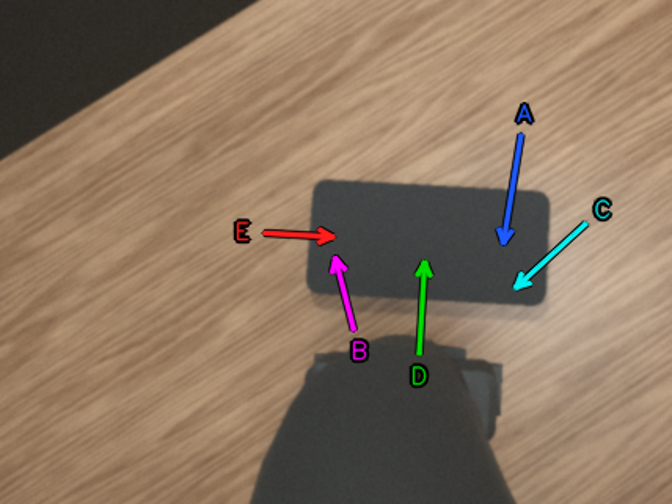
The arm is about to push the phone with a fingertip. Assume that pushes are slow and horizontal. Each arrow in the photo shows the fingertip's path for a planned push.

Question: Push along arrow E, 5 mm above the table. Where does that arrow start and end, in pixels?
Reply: From (264, 233) to (332, 236)

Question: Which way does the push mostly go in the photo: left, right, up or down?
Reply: right

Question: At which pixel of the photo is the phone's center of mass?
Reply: (429, 242)

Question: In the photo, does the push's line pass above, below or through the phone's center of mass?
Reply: Through it

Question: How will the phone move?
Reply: It slides along with almost no turn.
